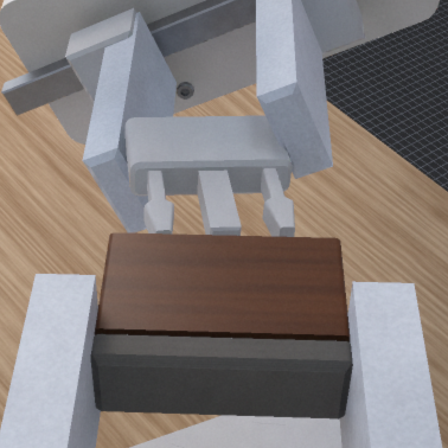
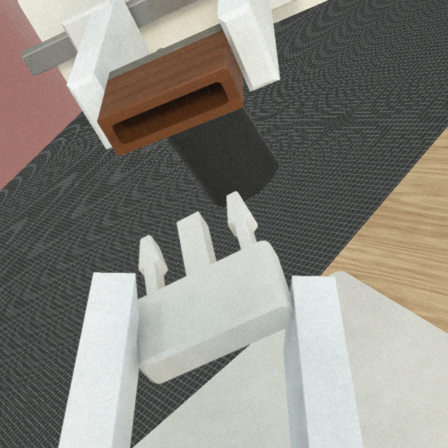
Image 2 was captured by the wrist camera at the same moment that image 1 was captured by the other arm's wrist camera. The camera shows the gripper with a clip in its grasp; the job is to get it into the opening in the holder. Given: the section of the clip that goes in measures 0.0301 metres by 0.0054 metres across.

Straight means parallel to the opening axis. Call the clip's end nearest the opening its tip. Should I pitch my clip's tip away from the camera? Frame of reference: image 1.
Yes.
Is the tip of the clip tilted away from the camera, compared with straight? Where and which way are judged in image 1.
No
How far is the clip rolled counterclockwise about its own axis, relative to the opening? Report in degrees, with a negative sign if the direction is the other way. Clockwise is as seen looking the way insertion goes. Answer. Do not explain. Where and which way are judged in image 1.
3
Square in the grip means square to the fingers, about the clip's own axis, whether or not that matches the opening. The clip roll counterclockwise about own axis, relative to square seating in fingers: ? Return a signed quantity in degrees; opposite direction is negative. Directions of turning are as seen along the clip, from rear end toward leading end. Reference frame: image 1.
27
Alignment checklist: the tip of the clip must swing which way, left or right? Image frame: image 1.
left
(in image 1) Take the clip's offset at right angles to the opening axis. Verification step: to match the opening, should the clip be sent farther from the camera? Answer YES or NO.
NO
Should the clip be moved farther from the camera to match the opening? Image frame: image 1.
No
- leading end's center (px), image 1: (225, 239)
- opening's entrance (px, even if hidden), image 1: (223, 262)
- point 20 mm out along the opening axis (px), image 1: (225, 188)
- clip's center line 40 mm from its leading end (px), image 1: (201, 134)
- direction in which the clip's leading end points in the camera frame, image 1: [0.10, 0.65, -0.76]
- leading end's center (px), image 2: (192, 223)
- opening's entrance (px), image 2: (169, 114)
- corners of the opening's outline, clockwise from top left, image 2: (110, 125), (220, 80), (230, 102), (122, 145)
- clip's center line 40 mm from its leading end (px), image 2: (216, 340)
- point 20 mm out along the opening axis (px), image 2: (164, 156)
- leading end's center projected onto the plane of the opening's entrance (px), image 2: (195, 164)
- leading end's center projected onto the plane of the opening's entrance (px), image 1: (222, 334)
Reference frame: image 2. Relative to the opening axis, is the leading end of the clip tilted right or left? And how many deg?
left, 9°
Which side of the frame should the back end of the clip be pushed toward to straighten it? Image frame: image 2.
Left
